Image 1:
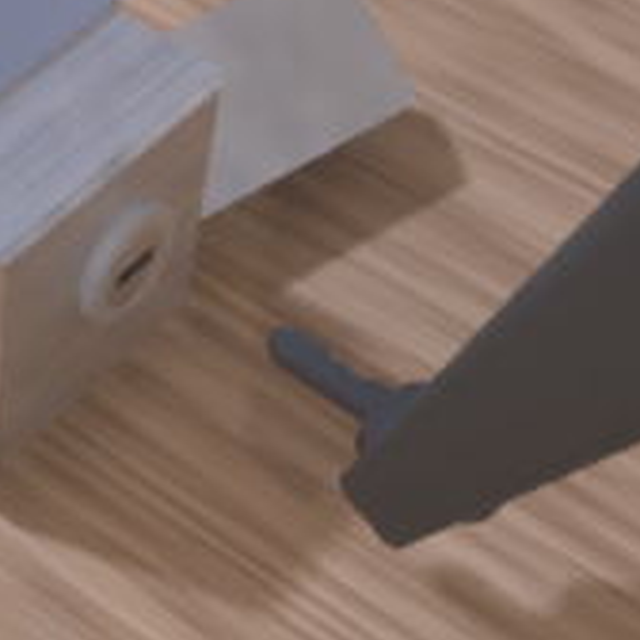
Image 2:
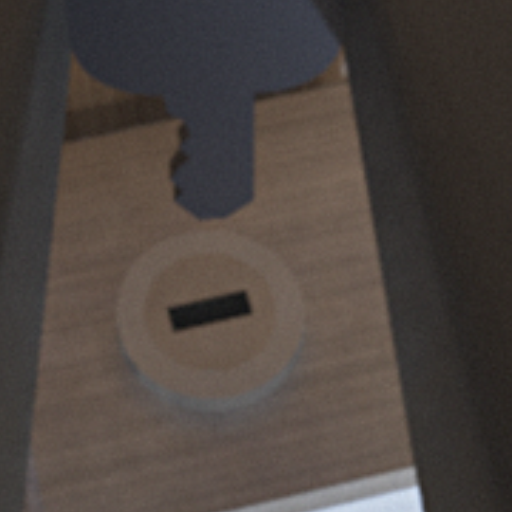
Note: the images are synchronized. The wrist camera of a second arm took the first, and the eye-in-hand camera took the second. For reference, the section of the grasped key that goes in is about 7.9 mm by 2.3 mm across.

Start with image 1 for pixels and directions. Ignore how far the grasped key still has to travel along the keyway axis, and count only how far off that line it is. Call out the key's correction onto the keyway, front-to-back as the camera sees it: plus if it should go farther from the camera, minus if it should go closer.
+2.2 mm
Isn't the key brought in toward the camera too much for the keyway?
Yes
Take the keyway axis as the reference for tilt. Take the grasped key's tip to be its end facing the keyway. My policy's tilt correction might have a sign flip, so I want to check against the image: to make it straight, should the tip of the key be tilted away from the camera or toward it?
The tip should be tilted away from the camera.
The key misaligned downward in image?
No
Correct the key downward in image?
Yes
